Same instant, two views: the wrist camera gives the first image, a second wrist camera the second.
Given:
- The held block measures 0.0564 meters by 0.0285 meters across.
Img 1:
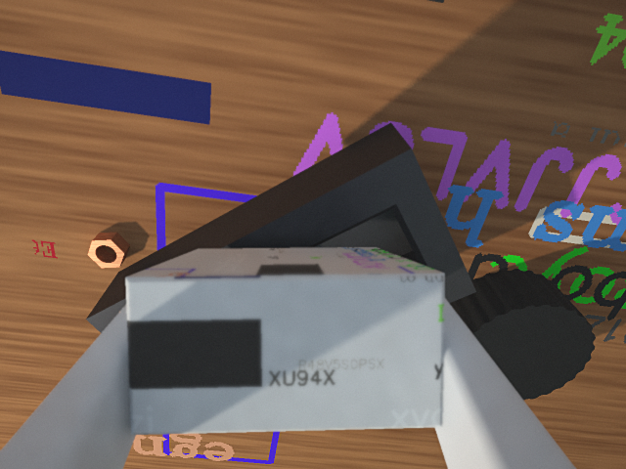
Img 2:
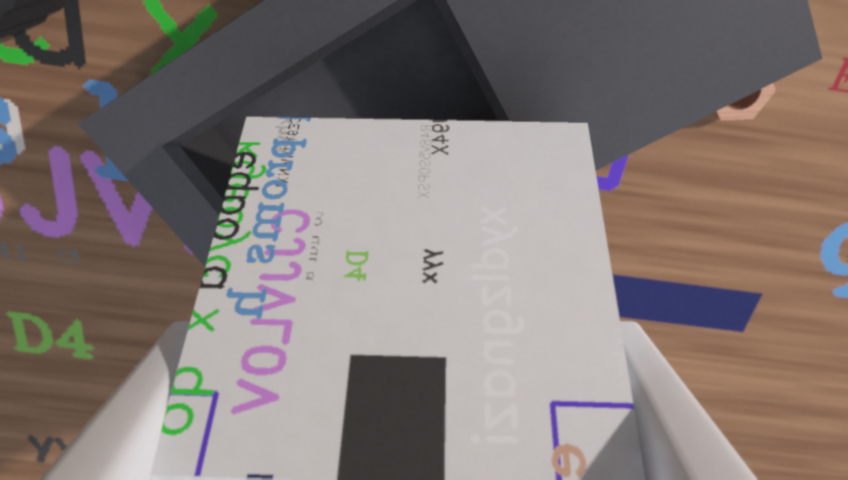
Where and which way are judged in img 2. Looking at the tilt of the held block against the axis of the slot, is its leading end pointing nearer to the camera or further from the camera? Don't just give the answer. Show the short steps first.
If it were straight, the held block would be seen about 23° from end-on
It's seen about 49° from end-on
Its back end leans 49 - 23 = 26° further from the camera, so its leading end points nearer to the camera
Final answer: Nearer

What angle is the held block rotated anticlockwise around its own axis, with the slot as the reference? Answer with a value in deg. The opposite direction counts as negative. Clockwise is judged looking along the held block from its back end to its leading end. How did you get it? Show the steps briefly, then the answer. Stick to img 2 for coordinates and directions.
Across its leading end, its midline runs from [270, 169] to [566, 175]
Matched to the slot, that would run from [302, 214] to [559, 121]
So it's rolled about 30° clockwise
Final answer: -30
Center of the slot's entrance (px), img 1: [333, 283]
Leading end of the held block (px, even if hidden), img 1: [287, 291]
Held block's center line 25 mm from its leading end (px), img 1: [287, 310]
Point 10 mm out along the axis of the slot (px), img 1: [335, 301]
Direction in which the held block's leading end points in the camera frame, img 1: [-0.03, -0.06, 1.00]
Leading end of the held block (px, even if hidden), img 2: [417, 172]
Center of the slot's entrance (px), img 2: [339, 142]
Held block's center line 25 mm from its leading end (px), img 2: [411, 290]
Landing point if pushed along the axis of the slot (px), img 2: [417, 155]
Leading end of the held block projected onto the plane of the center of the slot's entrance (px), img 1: [288, 276]

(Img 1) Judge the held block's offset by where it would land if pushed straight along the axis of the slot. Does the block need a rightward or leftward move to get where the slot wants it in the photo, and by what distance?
Rightward, 15.1 mm
